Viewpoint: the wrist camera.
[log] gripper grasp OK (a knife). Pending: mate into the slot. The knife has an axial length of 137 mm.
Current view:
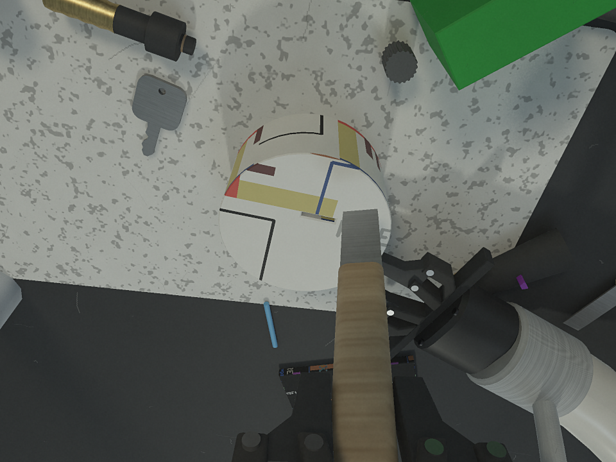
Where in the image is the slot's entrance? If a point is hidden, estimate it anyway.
(318, 217)
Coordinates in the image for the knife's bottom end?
(360, 210)
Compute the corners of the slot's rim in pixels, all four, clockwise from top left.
(301, 212), (335, 219), (334, 223), (300, 216)
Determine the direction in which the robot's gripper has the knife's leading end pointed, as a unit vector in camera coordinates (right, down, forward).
[0.09, -0.56, 0.82]
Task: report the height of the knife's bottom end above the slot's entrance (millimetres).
16
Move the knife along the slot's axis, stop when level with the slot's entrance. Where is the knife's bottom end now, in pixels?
(358, 193)
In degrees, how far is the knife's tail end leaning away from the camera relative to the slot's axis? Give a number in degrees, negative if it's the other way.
-4
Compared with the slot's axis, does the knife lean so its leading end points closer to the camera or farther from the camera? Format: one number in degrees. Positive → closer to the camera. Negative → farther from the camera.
-4
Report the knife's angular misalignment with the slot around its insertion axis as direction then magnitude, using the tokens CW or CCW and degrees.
CCW 22
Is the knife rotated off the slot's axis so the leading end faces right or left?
Right
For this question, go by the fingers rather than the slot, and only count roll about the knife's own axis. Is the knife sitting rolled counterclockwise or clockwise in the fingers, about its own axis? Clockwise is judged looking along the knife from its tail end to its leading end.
Counterclockwise
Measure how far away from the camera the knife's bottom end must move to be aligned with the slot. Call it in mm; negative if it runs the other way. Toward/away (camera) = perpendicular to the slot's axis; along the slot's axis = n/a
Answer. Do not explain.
15
